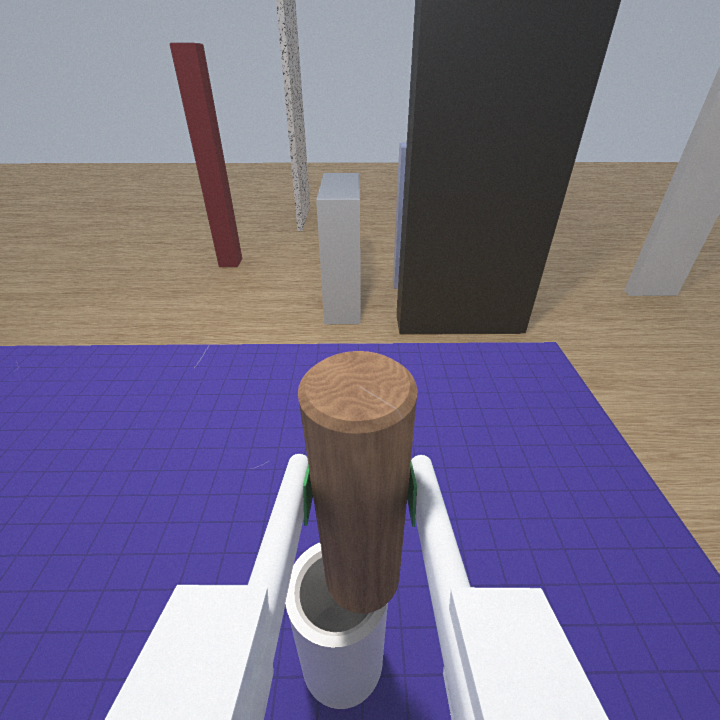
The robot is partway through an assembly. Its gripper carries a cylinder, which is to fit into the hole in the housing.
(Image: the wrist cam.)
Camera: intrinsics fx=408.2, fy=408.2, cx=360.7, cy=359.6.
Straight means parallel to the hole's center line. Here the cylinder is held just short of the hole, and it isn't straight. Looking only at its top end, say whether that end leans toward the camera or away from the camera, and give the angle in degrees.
Toward the camera, 2°
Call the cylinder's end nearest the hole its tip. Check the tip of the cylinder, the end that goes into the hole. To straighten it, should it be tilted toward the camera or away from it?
Toward the camera
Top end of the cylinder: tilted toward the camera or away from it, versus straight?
Toward
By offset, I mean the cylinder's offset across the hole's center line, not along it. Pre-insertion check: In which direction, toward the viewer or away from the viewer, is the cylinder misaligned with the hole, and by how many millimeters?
Away from the viewer, 3.8 mm
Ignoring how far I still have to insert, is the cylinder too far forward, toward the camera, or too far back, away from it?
It's too far back.
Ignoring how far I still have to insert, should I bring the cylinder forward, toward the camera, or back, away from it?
I should bring it forward.
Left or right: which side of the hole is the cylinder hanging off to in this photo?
right
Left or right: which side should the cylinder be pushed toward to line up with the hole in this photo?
left
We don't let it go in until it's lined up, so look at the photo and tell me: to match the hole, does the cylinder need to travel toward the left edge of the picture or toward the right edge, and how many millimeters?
Toward the left edge, 10.7 mm
